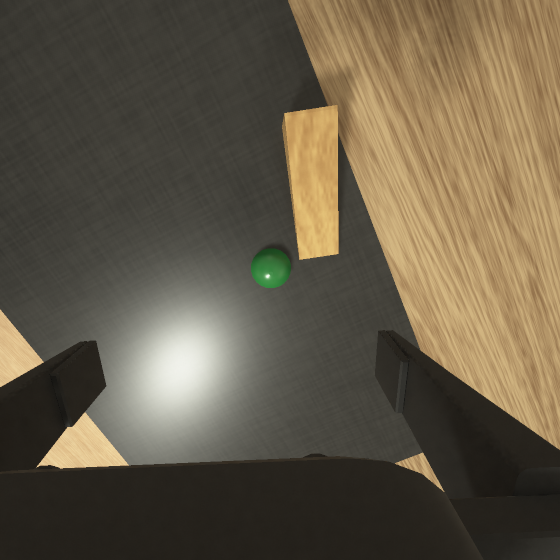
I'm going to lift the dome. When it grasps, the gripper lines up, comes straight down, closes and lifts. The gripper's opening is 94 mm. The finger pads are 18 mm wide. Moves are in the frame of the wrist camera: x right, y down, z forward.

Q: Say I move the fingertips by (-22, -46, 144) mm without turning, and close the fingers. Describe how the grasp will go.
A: It slips out as the fingers close.

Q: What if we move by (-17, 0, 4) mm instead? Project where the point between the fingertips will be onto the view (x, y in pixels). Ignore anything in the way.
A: (193, 355)

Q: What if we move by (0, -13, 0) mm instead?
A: (240, 319)

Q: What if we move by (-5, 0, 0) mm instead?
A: (225, 358)

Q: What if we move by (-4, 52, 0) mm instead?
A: (228, 510)
